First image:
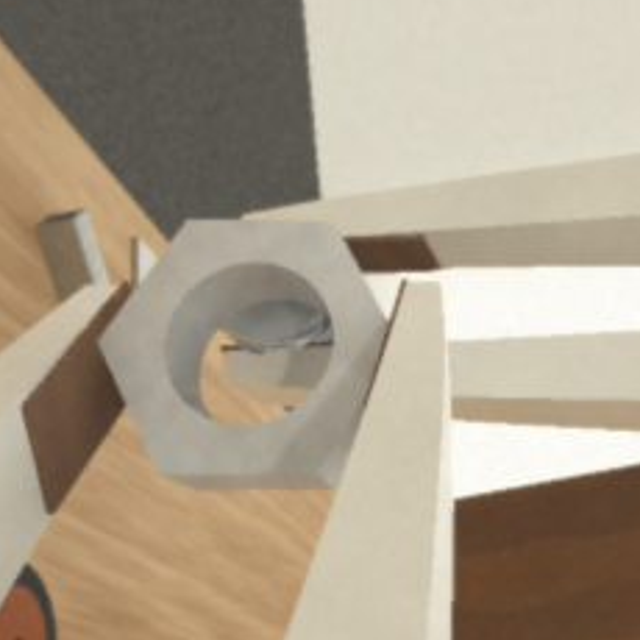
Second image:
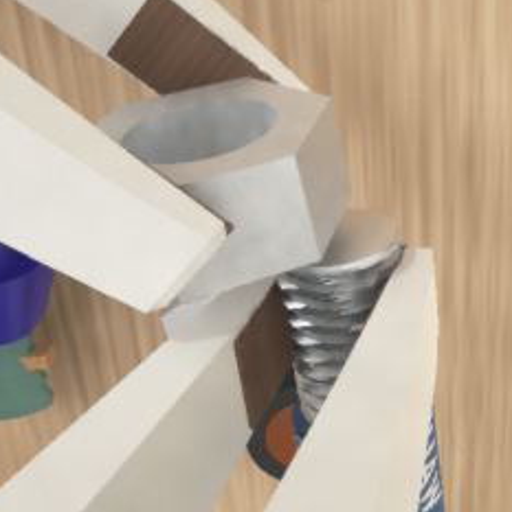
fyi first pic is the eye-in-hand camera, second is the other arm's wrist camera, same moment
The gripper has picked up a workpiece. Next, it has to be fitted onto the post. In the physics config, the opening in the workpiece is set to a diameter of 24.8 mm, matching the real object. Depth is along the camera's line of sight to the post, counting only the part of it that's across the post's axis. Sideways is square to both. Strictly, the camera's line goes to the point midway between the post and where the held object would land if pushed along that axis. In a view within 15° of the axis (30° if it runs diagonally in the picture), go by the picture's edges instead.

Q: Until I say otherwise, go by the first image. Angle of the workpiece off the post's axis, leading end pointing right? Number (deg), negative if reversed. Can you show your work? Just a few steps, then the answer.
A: Leading end at (275, 371)
20 mm back along its center line: (249, 342)
If it were straight, that would be at (242, 336)
The difference has a component of 8.3 px right
At about 6.68 px/mm, that's 8.3 / 6.68 = 1.2 mm
Its back end leans asin(1.2 / 20) = 3° that way, so its leading end points left
Answer: -3

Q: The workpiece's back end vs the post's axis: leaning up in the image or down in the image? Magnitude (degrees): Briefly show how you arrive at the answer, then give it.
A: Leading end at (275, 371)
20 mm back along its center line: (249, 342)
If it were straight, that would be at (242, 336)
The difference has a component of 5.5 px down in the image
At about 6.52 px/mm, that's 5.5 / 6.52 = 0.8 mm
Its back end leans asin(0.8 / 20) = 2° that way, so its leading end points up in the image
Answer: Down, 2 degrees

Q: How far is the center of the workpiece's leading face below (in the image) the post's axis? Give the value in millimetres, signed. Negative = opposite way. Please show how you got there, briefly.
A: Leading end at (275, 371), post at (270, 279)
Gap along the axis ≈ 3.2 mm
Pushed straight on, it lands at (280, 376)
Its miss has a component of 97.8 px down in the image
Scale that way ≈ 5.62 px/mm
Offset = 97.8 / 5.62 = 17.4 mm
Answer: 17.4

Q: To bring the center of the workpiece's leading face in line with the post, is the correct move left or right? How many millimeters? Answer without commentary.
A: Left, 3.5 mm
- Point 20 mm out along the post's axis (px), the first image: (237, 236)
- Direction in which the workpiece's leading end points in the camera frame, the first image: [-0.04, 0.35, 0.94]
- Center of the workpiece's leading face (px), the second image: (231, 229)
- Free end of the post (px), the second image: (336, 235)
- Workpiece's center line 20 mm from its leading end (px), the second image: (201, 130)
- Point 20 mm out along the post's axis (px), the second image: (320, 137)
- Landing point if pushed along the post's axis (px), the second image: (235, 245)

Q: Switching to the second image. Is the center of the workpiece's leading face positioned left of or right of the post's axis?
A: Left

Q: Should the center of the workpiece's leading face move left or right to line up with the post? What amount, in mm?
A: Right, 17.4 mm
